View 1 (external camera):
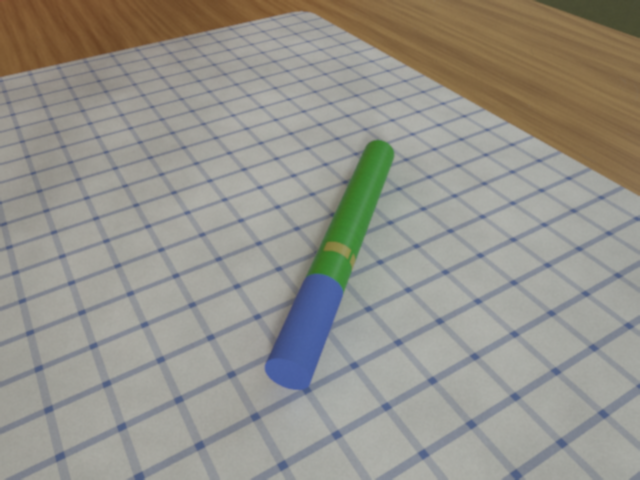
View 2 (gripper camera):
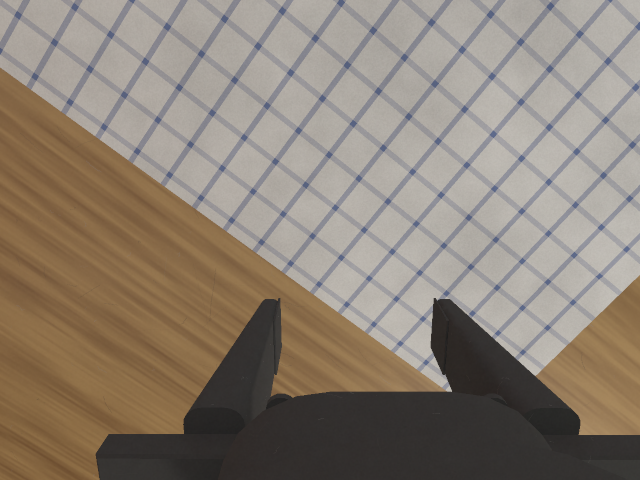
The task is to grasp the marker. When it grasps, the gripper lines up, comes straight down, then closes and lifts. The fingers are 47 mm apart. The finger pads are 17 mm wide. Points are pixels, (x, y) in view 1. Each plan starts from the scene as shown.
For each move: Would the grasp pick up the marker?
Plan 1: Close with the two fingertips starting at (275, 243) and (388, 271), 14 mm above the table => No.
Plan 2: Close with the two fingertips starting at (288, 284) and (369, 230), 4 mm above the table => No.
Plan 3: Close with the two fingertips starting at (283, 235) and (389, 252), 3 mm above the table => Yes.
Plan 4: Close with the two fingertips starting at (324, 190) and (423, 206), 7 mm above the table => Yes.
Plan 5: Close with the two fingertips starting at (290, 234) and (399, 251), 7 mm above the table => Yes.
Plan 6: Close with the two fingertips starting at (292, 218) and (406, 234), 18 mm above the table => No.
